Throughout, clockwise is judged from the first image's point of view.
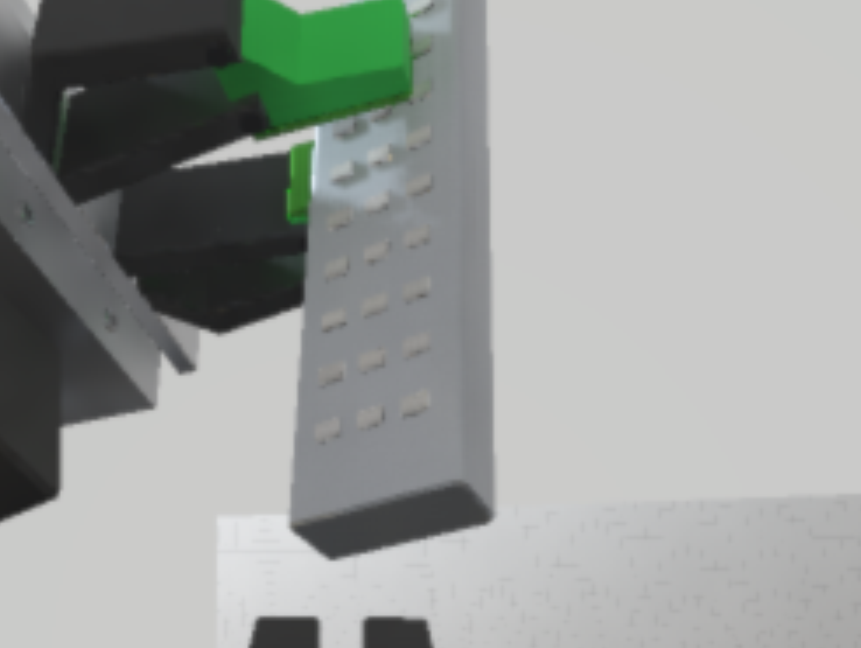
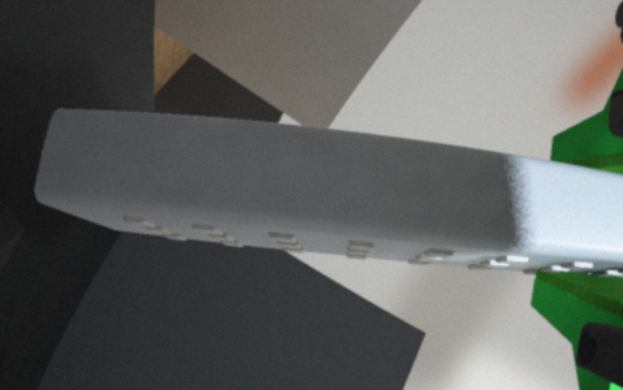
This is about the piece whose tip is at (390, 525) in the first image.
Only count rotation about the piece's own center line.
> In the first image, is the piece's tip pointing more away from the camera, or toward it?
Toward

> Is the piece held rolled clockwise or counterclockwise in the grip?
Counterclockwise

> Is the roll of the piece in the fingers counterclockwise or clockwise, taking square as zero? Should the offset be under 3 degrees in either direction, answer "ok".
Counterclockwise
